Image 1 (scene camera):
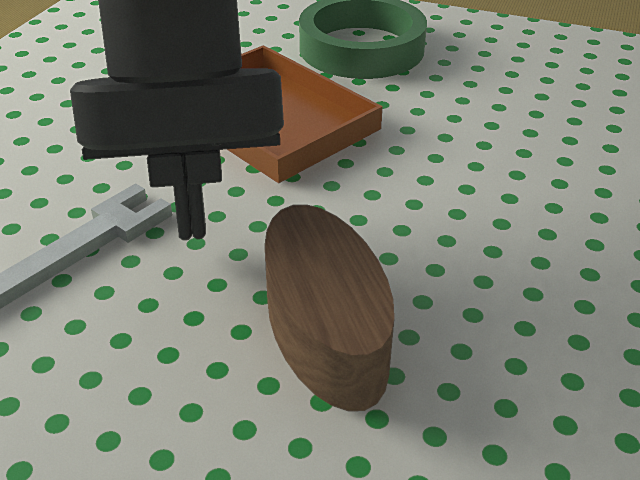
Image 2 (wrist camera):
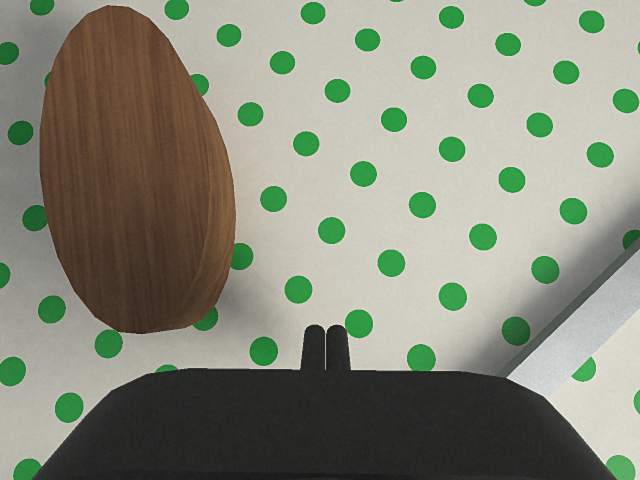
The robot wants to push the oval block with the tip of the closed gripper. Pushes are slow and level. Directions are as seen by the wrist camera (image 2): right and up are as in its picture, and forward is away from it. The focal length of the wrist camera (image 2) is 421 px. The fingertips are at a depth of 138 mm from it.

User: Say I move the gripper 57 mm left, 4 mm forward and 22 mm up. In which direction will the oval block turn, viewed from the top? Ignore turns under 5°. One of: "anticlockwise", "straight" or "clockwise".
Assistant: clockwise
